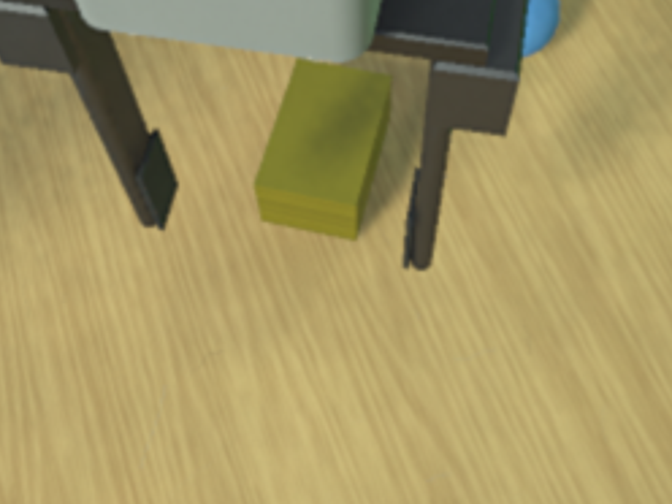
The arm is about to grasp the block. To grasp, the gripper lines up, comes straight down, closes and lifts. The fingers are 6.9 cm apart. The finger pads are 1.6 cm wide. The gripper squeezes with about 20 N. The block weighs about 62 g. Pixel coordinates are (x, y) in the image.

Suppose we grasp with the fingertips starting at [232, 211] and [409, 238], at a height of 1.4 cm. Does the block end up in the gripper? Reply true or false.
true
